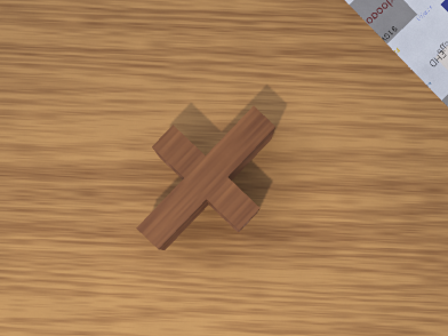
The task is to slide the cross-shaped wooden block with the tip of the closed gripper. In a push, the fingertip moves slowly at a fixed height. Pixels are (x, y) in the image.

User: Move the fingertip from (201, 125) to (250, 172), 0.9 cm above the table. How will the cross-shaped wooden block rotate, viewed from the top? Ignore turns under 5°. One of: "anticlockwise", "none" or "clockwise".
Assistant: clockwise
